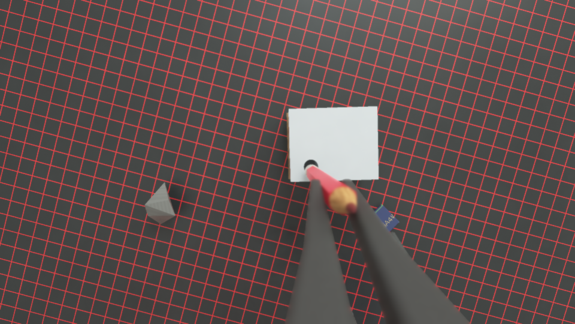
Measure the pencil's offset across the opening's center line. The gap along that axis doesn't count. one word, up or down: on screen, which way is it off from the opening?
down
